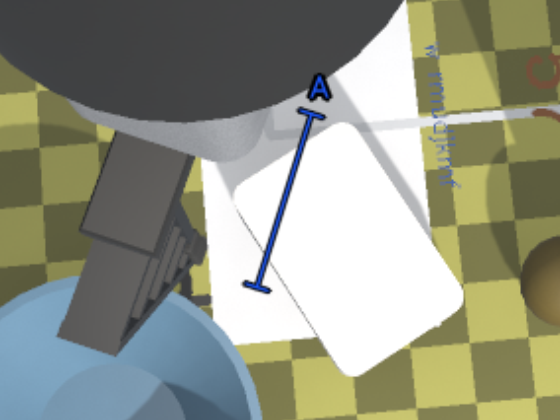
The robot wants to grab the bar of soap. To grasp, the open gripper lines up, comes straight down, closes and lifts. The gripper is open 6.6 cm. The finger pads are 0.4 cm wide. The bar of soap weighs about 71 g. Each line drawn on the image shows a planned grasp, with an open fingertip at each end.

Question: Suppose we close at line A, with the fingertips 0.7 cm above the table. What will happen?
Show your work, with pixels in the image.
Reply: Open fingertips: (256, 287) and (311, 113)
Way in: clear.
The fingers overlap it by 1.6 cm from their tips.
They meet a corner or a slope.
That's too steep for friction to hold.
Answer: It slips out as the fingers close.
